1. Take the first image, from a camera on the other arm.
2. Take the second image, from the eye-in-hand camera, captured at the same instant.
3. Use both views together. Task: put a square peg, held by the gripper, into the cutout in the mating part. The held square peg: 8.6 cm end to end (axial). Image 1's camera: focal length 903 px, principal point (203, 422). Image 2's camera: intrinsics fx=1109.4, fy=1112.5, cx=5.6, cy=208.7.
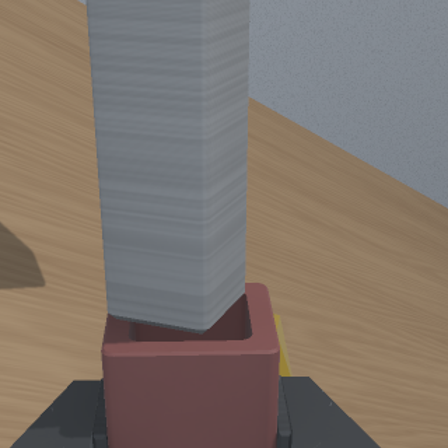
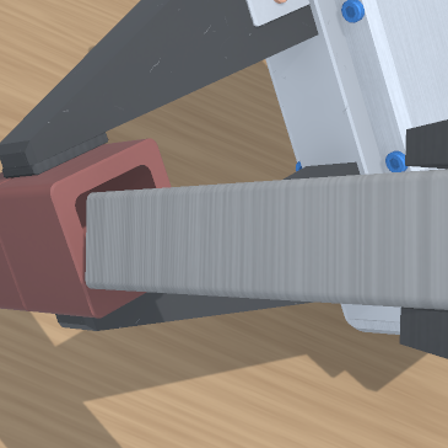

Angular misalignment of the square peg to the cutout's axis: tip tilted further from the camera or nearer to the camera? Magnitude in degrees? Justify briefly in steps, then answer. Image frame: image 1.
Tip at (177, 307)
30 mm back along its center line: (172, 99)
If it were straight, that would be at (172, 99)
The difference has a component of 0.0 px further from the camera
At about 1.59 px/mm, that's 0.0 / 1.59 = 0.0 mm
Its tail end leans asin(0.0 / 30) = 0° that way
Final answer: 0°

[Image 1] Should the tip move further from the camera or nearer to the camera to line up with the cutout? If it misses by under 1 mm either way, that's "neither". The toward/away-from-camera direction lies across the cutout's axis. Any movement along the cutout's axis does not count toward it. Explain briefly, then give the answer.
Image 1: tip at (177, 307), cutout at (190, 315)
Image 2: tip at (120, 241), cutout at (126, 226)
Let g be the gap along the axis, d the offset away from image 1's camera, and s the offset to the right in image 1
s ≈ -1.8 mm
In image 1 it looks 1.1 mm out along the axis: 0.91 g + 0.41 d = 1.1
In image 2 it looks -1.1 mm out along the axis: 0.61 g - 0.74 d - 0.3 s = -1.1
Solving: g = 0.2 mm, d = 2.3 mm
Final answer: Nearer

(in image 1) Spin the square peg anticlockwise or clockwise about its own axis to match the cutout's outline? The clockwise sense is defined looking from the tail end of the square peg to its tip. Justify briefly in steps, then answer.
Across its tip, its midline runs from (136, 301) to (221, 315)
Matched to the cutout, that would run from (131, 308) to (224, 307)
So it's rolled about 24° clockwise
Final answer: Anticlockwise
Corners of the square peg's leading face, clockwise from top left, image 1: (115, 318), (156, 284), (238, 297), (202, 334)
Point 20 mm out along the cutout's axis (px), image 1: (187, 180)
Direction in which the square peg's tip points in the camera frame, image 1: [0.01, 0.86, 0.52]
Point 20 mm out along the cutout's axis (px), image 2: (203, 225)
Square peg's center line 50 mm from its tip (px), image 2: (346, 240)
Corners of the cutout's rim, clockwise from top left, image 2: (71, 198), (147, 161), (178, 253), (104, 293)
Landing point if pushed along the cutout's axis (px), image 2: (120, 241)
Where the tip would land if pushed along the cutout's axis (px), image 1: (178, 308)
